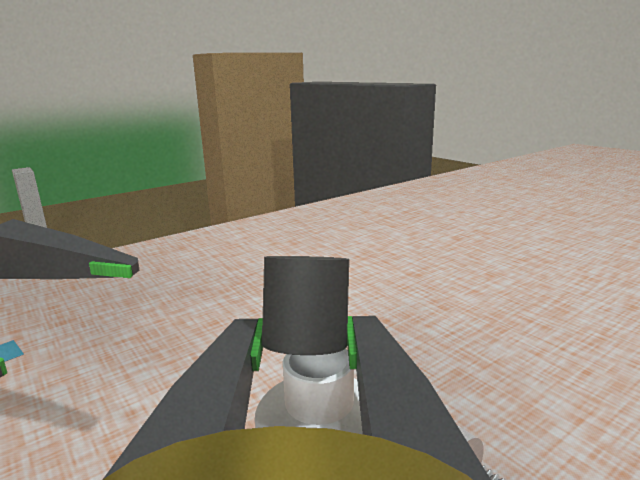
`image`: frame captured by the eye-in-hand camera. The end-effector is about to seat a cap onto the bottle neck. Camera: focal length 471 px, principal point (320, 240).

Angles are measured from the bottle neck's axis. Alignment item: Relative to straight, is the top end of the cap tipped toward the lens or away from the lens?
The top end is tipped 20.2° away from the lens.

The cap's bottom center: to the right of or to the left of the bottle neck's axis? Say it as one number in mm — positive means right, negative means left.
-4.4

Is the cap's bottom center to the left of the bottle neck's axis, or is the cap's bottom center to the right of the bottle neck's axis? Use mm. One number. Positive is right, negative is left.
-4.4

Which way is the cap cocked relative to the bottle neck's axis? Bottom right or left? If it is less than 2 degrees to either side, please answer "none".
Left

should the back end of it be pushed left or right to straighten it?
left

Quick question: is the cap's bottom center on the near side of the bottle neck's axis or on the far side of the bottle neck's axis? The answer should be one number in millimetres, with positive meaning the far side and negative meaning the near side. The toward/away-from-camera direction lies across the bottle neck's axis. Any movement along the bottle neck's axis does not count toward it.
-1.7
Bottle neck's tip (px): (318, 359)
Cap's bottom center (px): (304, 345)
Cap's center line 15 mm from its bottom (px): (305, 300)
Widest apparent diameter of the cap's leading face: 85 px
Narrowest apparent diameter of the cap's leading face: 19 px
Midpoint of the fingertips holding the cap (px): (305, 324)
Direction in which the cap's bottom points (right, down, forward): [-0.03, 1.00, 0.00]
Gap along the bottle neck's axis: 7.2 mm
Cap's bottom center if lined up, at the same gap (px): (317, 341)
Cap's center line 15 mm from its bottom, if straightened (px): (302, 305)
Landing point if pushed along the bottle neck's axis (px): (305, 363)
